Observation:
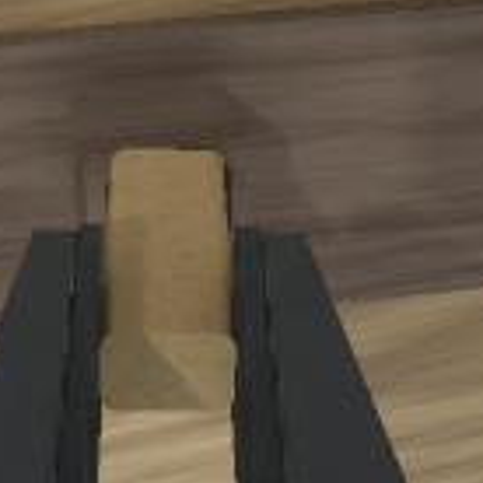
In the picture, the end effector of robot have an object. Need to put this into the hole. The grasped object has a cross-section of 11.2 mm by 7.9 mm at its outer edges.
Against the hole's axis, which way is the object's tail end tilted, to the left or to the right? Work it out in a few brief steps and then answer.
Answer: Tip at (166, 184)
30 mm back along its center line: (167, 357)
If it were straight, that would be at (224, 346)
The difference has a component of 57.6 px to the left
At about 11.87 px/mm, that's 57.6 / 11.87 = 4.9 mm
Its tail end leans asin(4.9 / 30) = 9° that way, so its tip points to the right
So: Left

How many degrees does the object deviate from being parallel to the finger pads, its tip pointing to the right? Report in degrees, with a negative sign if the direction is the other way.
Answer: 0

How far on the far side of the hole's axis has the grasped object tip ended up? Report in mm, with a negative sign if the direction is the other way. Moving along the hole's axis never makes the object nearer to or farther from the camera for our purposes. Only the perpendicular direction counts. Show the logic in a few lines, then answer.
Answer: Tip at (166, 184), hole at (169, 207)
Gap along the axis ≈ 1.1 mm
Pushed straight in, it lands at (165, 179)
Its miss has a component of 27.9 px nearer to the camera
Scale that way ≈ 8.59 px/mm
Offset = 27.9 / 8.59 = 3.2 mm
So: -3.2
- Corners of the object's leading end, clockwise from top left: (111, 148), (223, 150), (221, 218), (111, 217)
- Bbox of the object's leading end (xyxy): [111, 148, 223, 218]
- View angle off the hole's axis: 30°
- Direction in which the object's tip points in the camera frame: [0.00, -0.43, 0.90]
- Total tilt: 9°
